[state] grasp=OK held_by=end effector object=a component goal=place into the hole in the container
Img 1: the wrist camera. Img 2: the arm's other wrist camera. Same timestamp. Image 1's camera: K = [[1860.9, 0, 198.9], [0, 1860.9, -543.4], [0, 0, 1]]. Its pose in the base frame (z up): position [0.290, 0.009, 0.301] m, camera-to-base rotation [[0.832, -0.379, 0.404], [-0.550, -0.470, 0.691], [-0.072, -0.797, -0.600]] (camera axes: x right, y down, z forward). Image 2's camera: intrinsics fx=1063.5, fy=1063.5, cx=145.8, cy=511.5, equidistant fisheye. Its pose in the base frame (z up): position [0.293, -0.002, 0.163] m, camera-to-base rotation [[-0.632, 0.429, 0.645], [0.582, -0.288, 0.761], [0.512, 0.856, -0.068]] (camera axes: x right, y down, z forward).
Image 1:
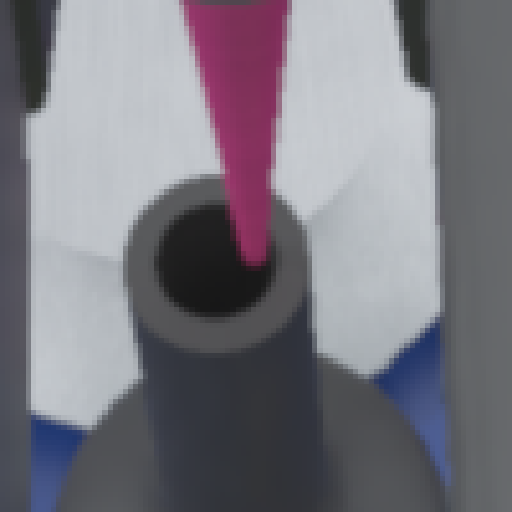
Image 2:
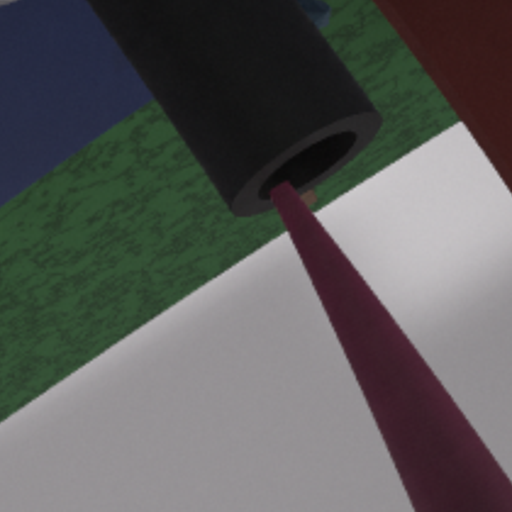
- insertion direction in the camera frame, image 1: [0.07, 0.80, 0.60]
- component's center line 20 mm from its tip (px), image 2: (383,359)
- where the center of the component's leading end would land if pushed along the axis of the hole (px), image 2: (276,184)
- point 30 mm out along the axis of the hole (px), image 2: (472,422)
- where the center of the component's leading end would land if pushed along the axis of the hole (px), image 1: (255,256)
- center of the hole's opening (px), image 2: (307,165)
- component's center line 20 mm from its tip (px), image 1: (244,107)
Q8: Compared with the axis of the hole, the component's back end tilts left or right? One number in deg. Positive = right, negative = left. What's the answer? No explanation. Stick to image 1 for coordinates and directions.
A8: 1
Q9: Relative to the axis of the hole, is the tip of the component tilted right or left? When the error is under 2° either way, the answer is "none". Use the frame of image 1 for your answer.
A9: none
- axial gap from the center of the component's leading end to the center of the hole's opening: 0.3 mm
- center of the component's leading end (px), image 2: (278,187)
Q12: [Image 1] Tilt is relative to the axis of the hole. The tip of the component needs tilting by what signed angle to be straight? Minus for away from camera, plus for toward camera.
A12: -7°
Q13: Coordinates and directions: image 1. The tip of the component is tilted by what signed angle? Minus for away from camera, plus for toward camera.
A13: +7°
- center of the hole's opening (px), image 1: (216,259)
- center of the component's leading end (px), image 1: (254,254)
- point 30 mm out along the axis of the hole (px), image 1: (192,68)
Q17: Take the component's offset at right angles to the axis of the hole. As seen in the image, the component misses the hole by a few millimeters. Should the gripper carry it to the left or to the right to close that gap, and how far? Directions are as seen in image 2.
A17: To the right, 3.6 mm
